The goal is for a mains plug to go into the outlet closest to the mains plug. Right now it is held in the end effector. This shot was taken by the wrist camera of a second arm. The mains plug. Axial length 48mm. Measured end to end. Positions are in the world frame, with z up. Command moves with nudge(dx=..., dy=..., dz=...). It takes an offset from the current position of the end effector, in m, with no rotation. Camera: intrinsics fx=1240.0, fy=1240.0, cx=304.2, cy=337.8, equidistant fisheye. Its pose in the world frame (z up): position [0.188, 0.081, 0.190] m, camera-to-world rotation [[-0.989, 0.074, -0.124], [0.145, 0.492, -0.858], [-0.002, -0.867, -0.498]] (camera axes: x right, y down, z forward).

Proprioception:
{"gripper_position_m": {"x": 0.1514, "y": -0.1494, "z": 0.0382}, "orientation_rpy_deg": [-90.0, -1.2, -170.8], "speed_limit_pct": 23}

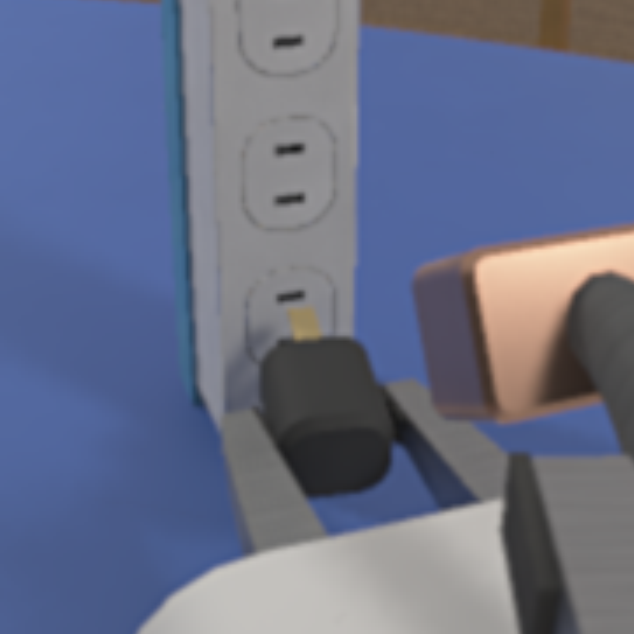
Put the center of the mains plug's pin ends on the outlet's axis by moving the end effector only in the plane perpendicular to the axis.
nudge(dx=-0.0001, dy=0.0000, dz=-0.0012)
